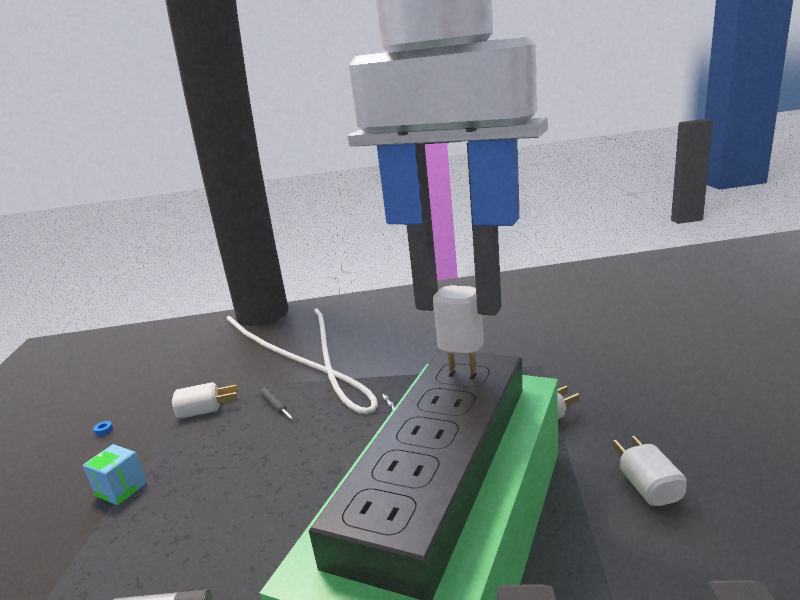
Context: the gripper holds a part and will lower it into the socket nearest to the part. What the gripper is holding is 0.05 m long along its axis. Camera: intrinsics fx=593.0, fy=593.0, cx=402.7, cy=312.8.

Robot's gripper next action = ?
It's lined up and straight, so guide it straight in.
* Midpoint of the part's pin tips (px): x=462, y=371
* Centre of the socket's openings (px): x=462, y=374
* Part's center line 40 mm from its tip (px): x=457, y=308
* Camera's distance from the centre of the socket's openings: 34.5 cm
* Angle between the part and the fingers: 1°
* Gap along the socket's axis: 2.2 mm
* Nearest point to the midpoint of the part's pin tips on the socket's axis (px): x=462, y=371
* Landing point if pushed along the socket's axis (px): x=463, y=374
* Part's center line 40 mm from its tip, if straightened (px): x=457, y=308
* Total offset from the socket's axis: 0.3 mm
